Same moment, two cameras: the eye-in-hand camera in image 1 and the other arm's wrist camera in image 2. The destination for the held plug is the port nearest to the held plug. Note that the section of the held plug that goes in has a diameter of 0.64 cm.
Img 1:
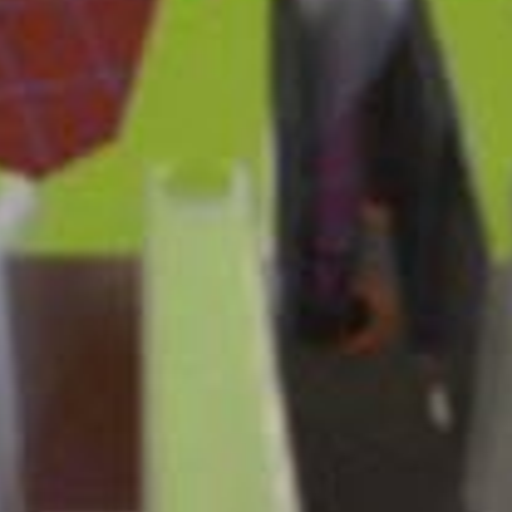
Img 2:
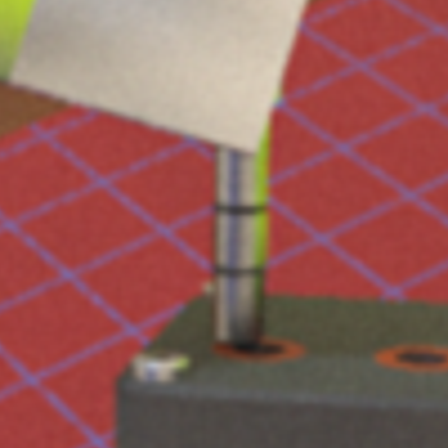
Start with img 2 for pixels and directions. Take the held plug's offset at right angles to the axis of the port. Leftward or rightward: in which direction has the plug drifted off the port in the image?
Leftward
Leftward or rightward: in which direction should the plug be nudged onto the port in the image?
Rightward
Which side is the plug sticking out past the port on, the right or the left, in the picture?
left
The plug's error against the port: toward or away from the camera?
Away
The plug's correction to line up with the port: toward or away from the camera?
Toward
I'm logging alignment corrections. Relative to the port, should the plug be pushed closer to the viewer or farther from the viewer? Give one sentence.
It should be pushed closer to the viewer.
